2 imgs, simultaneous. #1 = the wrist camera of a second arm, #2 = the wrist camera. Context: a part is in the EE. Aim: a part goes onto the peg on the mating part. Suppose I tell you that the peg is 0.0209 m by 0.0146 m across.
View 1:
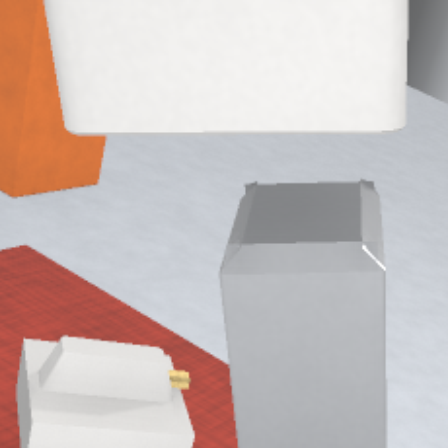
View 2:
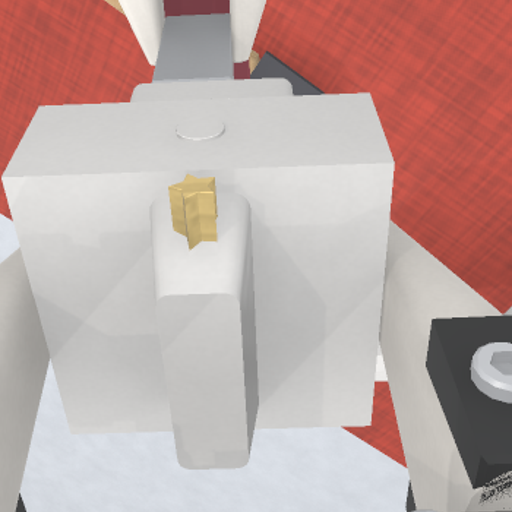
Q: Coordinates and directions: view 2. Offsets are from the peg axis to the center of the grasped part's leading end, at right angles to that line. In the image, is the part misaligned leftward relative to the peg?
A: No
